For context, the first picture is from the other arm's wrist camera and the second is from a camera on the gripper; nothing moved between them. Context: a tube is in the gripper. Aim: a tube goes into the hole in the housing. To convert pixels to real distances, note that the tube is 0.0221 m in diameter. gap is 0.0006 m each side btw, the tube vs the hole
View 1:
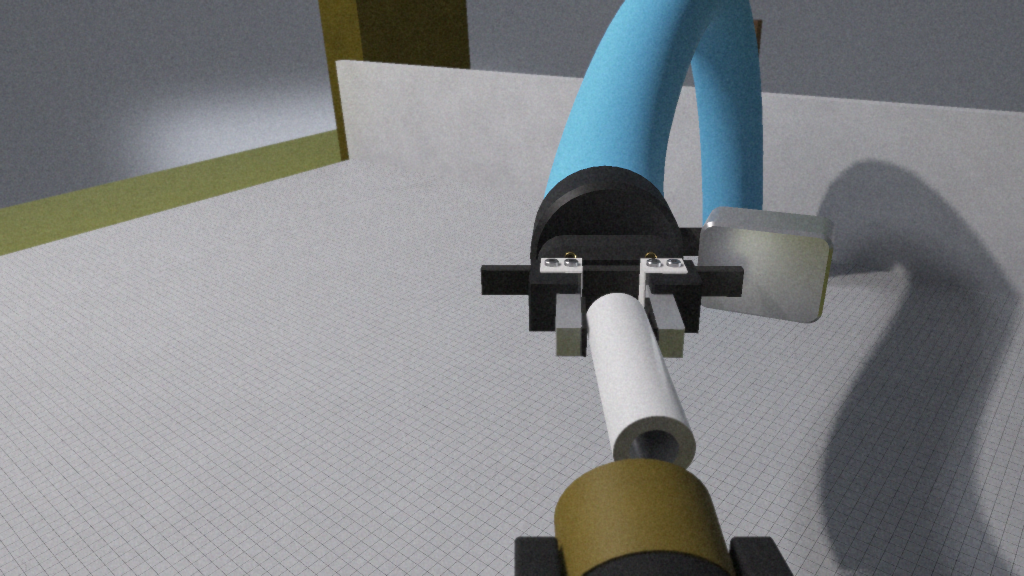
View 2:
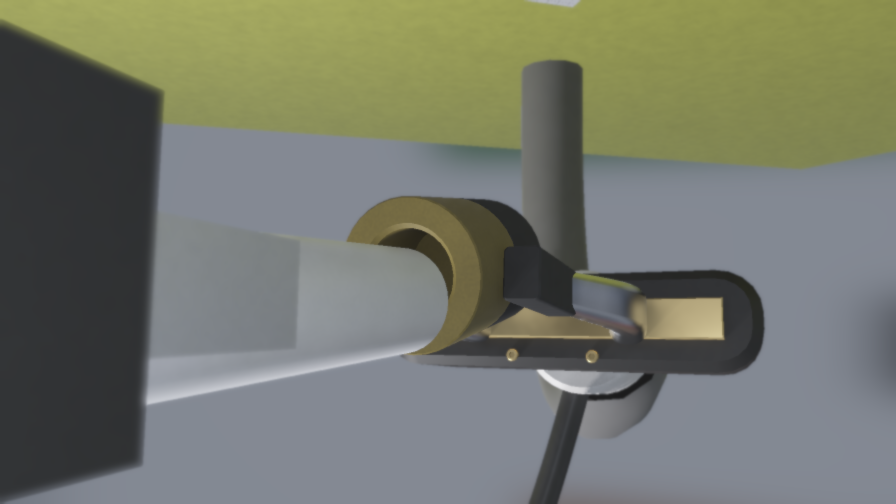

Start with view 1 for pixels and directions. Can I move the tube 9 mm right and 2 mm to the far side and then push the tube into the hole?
No. That move goes the wrong way. Swing the tube's back end 5.9° to the near side, pivoting on its tip. Move the tube 9 mm left and 2 mm to the far side. Then push it straight in.
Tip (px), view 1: (654,450)
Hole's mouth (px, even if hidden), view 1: (632,516)
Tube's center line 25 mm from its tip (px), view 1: (638,398)
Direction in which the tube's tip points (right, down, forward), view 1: [0.00, 0.41, -0.91]
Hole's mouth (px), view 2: (407,276)
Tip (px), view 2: (400,300)
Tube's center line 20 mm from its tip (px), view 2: (347,302)
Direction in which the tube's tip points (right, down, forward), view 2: [0.42, 0.03, 0.91]
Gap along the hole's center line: 19 mm
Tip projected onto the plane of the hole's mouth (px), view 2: (438,290)
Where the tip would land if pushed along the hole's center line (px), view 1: (667,505)
